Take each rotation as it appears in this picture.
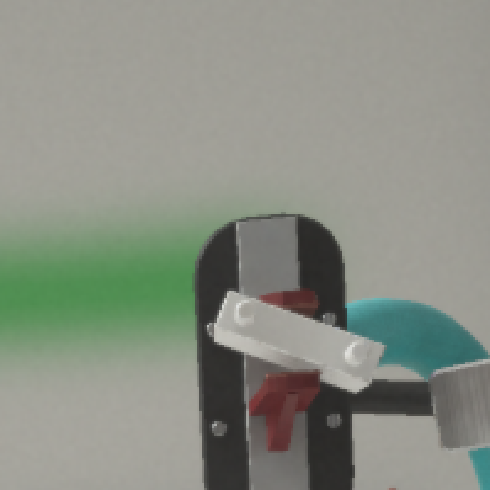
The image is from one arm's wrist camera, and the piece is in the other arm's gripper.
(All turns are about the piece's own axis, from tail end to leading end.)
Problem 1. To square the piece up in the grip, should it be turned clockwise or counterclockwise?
counterclockwise
